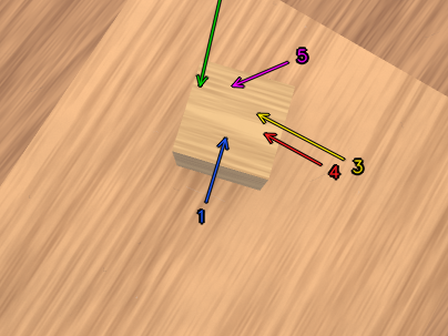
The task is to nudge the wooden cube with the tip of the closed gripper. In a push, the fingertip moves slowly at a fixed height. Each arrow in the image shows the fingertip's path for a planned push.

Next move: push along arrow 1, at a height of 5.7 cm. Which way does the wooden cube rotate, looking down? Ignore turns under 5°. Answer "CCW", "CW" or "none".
none
